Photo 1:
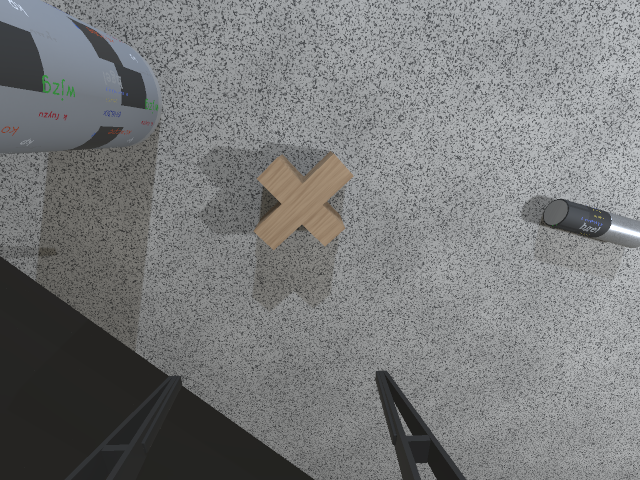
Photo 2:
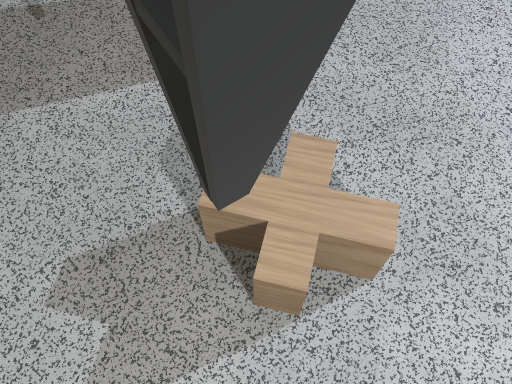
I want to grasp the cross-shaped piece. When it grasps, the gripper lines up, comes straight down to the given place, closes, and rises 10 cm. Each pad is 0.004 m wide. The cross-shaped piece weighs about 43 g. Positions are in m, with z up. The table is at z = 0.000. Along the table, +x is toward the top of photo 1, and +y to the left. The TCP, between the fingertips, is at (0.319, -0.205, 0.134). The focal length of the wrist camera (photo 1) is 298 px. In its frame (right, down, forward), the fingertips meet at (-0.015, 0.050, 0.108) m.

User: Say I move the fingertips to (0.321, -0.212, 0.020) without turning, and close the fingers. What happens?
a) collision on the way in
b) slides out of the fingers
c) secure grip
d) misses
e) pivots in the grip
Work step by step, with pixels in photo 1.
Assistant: Open fingertips: (255, 254) and (352, 253)
Their height above the table: 0.020 m
Way in: clear.
Between the pads: nothing. They close 0.007 m to the side of it.
Answer: d
